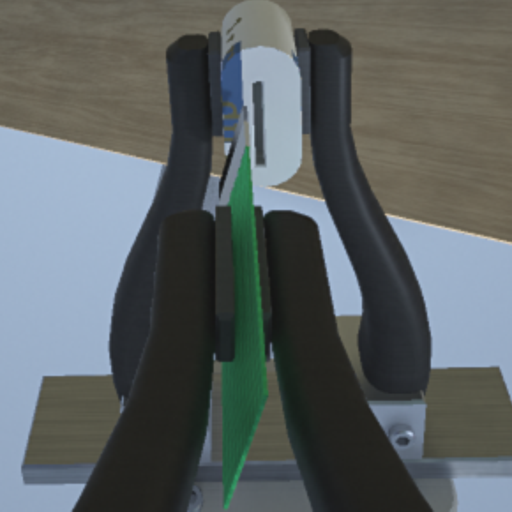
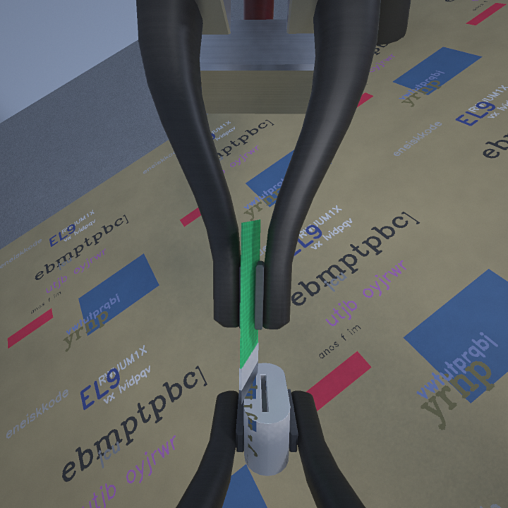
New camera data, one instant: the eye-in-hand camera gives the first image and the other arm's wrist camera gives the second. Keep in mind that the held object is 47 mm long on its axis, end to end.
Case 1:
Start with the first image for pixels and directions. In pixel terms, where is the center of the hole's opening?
(258, 125)
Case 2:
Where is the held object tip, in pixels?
(232, 146)
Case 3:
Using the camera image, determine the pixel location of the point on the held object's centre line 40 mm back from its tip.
(242, 385)
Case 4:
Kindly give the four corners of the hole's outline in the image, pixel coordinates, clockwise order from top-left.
(252, 82), (261, 82), (264, 166), (255, 166)
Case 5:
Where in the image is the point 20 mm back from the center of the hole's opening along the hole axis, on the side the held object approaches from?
(264, 218)
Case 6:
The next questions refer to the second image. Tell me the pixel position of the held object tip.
(249, 386)
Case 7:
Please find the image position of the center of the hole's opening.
(263, 391)
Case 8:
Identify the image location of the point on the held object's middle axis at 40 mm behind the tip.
(251, 247)
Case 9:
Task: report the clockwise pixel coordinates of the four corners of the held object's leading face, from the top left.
(255, 372), (257, 372), (241, 404), (238, 403)
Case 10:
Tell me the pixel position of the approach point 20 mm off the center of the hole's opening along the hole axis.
(264, 327)
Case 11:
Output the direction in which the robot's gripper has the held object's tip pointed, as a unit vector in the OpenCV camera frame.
[-0.02, 0.98, 0.18]
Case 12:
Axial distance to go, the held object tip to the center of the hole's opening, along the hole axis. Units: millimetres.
2.7 mm
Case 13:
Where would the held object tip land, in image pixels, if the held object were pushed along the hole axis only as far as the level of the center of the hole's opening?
(249, 395)
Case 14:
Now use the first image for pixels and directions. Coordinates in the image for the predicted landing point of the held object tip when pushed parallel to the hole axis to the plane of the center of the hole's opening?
(232, 135)
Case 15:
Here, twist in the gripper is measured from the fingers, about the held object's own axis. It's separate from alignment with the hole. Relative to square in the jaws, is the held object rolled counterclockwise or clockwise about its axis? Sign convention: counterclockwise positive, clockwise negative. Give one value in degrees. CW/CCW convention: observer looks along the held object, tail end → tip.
-14
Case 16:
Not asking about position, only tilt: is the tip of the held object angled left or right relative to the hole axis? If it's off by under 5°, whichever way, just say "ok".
ok
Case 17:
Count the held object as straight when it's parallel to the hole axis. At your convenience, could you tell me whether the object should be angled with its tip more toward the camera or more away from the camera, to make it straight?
Toward
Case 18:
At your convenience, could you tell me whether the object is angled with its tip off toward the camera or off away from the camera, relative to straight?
Away
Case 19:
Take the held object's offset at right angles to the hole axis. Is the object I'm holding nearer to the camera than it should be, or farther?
It's farther than it should be.
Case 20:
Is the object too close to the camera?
No.
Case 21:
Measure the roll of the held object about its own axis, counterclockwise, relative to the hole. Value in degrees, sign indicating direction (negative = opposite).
-17
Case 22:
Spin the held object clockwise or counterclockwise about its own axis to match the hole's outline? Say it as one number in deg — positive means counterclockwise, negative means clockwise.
17
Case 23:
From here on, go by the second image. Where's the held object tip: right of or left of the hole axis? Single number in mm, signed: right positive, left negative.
-4.2
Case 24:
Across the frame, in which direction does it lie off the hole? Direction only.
left
